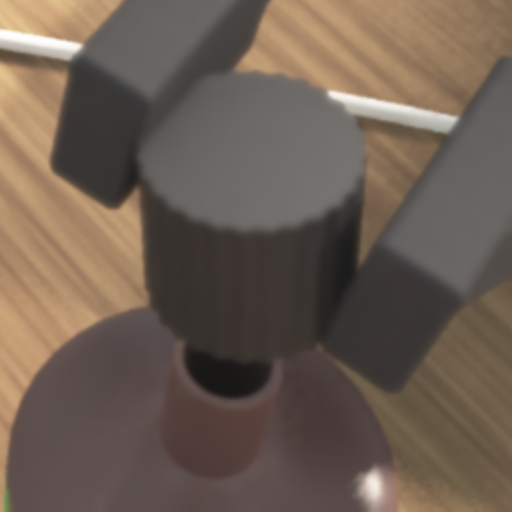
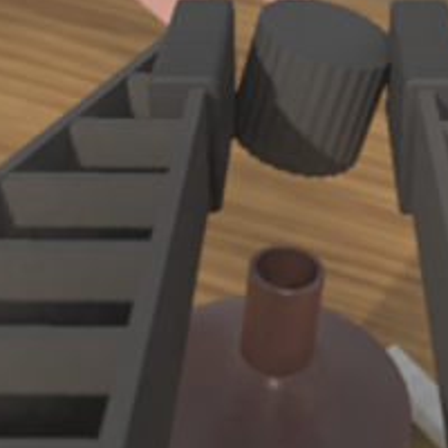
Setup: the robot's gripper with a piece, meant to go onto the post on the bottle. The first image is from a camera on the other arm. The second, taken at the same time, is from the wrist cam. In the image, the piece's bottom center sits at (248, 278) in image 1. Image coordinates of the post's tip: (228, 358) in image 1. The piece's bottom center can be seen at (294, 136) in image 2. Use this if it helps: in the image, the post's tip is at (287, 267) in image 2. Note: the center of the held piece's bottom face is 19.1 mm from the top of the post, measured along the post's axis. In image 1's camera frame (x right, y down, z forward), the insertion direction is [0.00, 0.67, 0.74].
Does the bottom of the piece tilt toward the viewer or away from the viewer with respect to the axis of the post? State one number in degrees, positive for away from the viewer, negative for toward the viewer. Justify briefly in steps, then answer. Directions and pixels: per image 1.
If it were straight, the piece would be seen about 35° from end-on
It's seen about 40° from end-on
Its top leans 40 - 35 = 5° away from the viewer, so its bottom points toward the viewer
Answer: -5

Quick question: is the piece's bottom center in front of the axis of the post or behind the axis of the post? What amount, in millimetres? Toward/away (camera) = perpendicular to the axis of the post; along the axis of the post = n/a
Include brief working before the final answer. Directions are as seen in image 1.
Image 1: bottom at (248, 278), post at (228, 358)
Image 2: bottom at (294, 136), post at (287, 267)
Let g be the gap along the axis, d the offset away from image 1's camera, and s the offset to the right in image 1
s ≈ 0.1 mm
In image 1 it looks 7.1 mm out along the axis: 0.53 g + 0.85 d = 7.1
In image 2 it looks 17.0 mm out along the axis: 0.79 g - 0.57 d - 0.23 s = 17.0
Solving: g = 19.0 mm, d = -3.5 mm
Answer: 3.5 mm in front

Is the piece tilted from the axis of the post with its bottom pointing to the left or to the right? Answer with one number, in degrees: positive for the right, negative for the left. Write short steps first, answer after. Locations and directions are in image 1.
Bottom at (248, 278)
10 mm back along its center line: (249, 199)
If it were straight, that would be at (265, 210)
The difference has a component of 18.1 px to the left
At about 12.5 px/mm, that's 18.1 / 12.5 = 1.4 mm
Its top leans asin(1.4 / 10) = 8° that way, so its bottom points to the right
Answer: 8
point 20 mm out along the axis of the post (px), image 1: (257, 240)
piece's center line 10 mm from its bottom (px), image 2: (315, 72)
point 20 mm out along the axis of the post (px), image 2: (303, 144)
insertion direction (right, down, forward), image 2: [-0.12, 0.89, 0.43]
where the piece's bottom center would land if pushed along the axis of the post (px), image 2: (279, 252)
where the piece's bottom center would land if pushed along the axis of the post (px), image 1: (221, 389)

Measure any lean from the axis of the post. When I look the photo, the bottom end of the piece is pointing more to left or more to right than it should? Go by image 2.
left

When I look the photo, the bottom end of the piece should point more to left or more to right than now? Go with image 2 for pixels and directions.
right
